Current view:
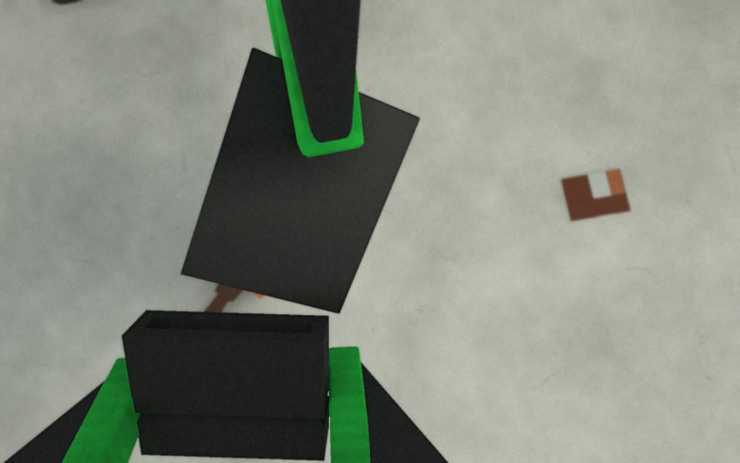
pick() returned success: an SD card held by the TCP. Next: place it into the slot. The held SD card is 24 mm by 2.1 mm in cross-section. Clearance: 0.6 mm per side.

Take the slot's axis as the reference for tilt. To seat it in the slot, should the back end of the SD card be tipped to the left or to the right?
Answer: left
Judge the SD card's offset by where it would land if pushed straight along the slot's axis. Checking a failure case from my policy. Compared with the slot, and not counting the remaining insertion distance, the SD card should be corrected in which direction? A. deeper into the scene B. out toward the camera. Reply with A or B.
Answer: A
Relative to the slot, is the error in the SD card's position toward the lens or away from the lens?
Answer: Toward the lens
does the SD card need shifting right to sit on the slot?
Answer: no
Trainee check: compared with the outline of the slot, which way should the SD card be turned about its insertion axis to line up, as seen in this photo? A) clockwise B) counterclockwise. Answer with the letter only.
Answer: A
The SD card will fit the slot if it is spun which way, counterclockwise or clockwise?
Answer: clockwise
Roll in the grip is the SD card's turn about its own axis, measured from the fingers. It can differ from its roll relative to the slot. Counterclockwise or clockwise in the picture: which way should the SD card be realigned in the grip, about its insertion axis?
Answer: counterclockwise
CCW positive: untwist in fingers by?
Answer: +7°
